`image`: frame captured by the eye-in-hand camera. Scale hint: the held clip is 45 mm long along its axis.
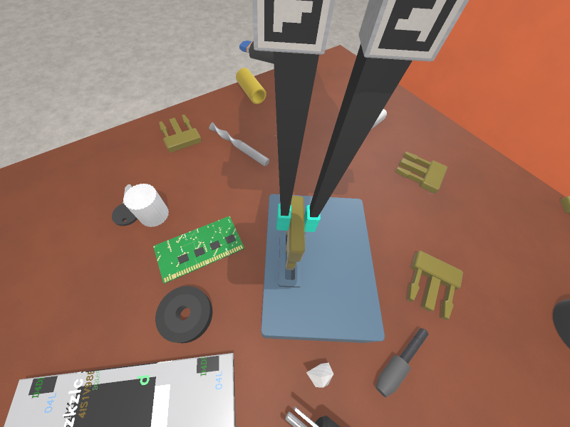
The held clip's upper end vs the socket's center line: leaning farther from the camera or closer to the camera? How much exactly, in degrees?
0°

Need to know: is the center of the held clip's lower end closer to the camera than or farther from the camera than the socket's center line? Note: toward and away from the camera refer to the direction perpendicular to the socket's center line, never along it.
Farther

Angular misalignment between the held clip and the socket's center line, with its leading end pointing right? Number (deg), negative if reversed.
0

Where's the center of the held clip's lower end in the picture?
(289, 249)

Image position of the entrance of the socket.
(290, 255)

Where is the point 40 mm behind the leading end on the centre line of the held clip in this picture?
(296, 225)

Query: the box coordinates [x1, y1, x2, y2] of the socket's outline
[284, 233, 295, 280]

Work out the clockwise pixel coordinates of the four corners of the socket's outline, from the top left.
(285, 233), (294, 234), (295, 280), (284, 279)

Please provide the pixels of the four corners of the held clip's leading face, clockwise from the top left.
(286, 231), (293, 231), (293, 270), (285, 269)

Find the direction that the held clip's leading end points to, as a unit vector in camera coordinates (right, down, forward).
[-0.04, 0.50, 0.87]

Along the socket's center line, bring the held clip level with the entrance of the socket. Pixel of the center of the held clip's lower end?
(289, 249)

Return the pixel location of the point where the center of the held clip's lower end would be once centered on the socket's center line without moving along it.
(290, 255)

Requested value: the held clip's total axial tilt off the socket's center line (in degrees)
0°
